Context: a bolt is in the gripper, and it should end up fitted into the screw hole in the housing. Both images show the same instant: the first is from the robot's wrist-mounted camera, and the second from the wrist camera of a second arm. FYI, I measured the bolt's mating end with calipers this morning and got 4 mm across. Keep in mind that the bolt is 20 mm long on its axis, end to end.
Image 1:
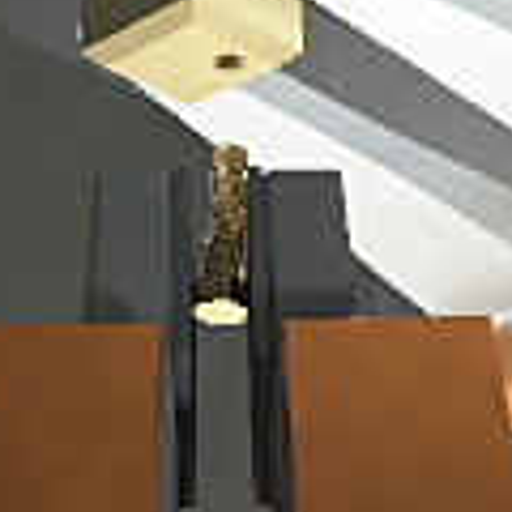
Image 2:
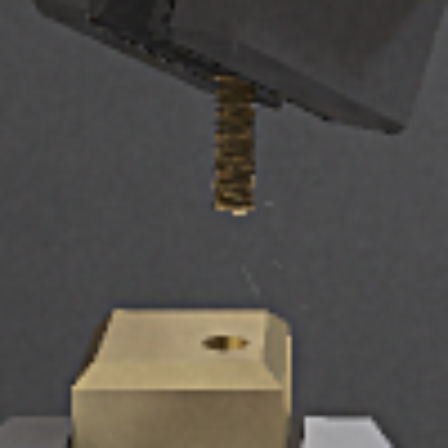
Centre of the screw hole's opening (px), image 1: [229, 62]
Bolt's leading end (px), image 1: [230, 151]
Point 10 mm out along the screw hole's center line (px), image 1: [230, 138]
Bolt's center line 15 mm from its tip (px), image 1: [223, 267]
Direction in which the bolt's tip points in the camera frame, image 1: [0.06, -0.88, 0.47]
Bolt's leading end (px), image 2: [233, 209]
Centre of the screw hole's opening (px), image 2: [225, 343]
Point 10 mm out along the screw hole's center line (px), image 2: [222, 237]
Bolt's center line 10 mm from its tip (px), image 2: [236, 93]
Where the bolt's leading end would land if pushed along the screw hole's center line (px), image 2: [237, 339]
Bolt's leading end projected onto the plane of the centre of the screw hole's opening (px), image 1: [229, 56]
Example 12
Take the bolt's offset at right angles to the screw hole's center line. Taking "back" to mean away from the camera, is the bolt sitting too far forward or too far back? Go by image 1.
too far forward
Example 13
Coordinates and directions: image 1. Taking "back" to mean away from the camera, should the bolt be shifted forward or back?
back
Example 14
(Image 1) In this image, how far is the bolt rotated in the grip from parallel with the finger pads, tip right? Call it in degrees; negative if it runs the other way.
4.4
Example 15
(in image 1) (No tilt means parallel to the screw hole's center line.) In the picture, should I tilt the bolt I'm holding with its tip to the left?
Yes
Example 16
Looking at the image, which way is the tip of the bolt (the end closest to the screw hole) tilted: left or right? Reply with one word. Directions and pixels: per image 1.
right
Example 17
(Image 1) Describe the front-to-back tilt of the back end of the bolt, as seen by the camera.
Leaning toward the camera
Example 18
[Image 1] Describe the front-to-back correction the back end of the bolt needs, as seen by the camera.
Leaning away from the camera
